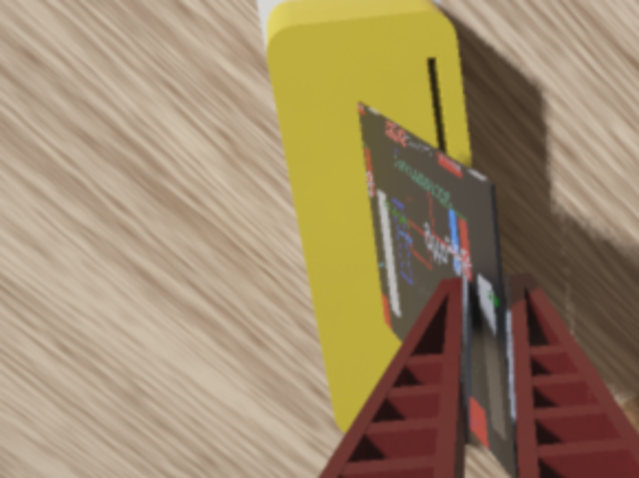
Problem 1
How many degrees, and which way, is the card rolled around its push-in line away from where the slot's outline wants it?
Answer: 2.3° clockwise.
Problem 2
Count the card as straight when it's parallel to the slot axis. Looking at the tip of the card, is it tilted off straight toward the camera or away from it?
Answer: Away
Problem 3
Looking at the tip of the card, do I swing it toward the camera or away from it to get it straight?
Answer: Toward
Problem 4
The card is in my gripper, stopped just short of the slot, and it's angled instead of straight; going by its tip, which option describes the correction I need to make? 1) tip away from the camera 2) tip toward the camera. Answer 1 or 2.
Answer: 2
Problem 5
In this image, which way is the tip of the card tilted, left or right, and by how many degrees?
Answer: Left, 11.0 degrees
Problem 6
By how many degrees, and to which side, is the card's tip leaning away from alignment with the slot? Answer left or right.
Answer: 11.0 degrees, left
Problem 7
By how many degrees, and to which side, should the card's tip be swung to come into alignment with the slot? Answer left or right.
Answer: 11.0 degrees, right
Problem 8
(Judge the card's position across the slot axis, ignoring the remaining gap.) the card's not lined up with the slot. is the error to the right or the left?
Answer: to the left
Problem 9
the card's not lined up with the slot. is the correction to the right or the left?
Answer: to the right
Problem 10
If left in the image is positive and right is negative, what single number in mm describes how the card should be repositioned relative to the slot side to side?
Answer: -20.9 mm
